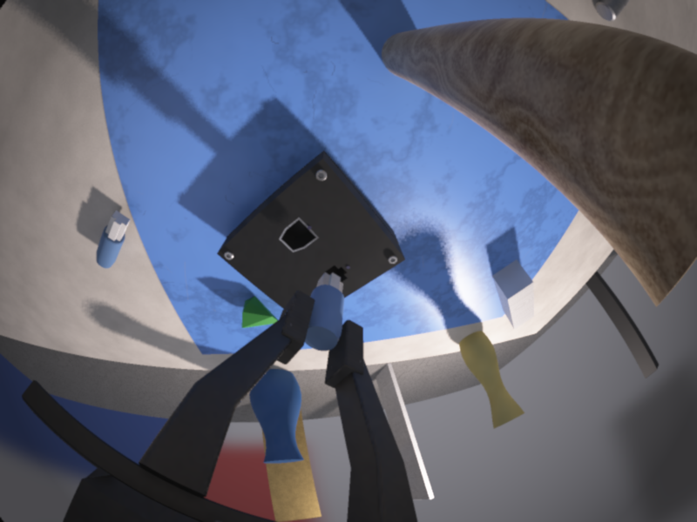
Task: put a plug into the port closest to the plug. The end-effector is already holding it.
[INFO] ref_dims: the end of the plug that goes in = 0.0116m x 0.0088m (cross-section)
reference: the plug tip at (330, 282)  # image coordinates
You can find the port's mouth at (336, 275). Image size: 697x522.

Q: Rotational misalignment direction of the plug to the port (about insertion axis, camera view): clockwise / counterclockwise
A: counterclockwise

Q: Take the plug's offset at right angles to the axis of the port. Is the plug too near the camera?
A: Yes

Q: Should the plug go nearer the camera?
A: No

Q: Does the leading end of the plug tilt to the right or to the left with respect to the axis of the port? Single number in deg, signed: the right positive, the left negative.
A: 6

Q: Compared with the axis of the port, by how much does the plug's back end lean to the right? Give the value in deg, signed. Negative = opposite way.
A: -6

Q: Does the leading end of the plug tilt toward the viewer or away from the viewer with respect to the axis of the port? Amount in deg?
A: Away, 8°

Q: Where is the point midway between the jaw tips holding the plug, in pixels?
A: (323, 319)

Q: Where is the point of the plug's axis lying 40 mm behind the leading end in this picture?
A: (321, 332)

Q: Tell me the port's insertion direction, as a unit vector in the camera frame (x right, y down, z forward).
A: [-0.08, -0.56, 0.82]

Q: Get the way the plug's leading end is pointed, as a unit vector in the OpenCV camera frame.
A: [0.03, -0.45, 0.89]

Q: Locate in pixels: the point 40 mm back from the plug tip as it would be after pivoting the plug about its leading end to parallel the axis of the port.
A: (332, 341)

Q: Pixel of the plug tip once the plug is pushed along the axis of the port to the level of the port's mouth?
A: (330, 270)
